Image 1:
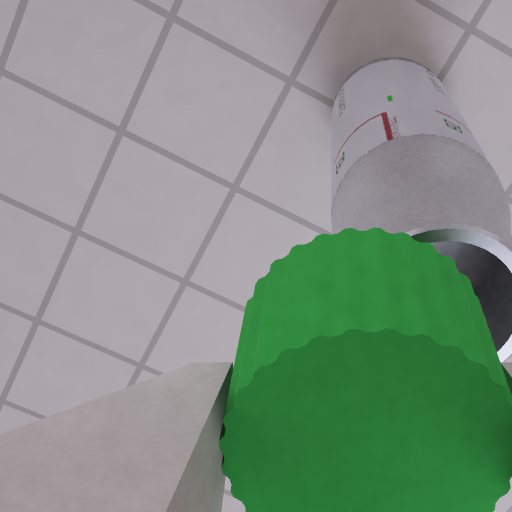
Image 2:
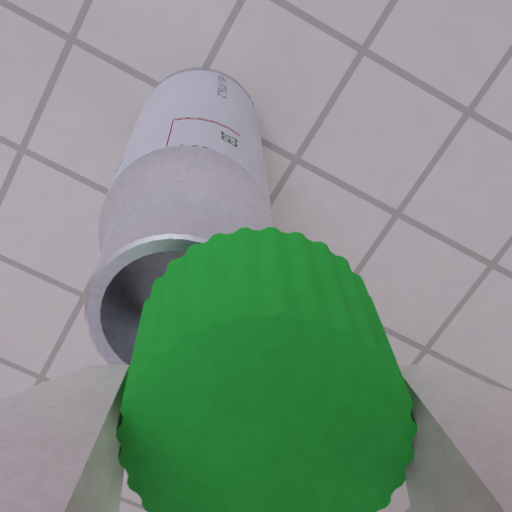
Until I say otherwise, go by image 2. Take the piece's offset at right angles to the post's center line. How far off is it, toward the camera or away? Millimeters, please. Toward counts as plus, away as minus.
+0.9 mm
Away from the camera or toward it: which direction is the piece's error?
Toward the camera.
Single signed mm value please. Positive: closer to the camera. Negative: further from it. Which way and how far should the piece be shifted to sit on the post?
-0.9
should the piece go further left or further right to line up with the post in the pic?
further left
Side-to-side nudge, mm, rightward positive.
-11.6 mm
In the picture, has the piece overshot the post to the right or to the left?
It has overshot to the right.
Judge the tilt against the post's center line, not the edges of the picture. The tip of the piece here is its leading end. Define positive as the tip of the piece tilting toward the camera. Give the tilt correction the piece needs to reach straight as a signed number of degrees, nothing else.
2
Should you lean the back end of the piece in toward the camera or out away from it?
away
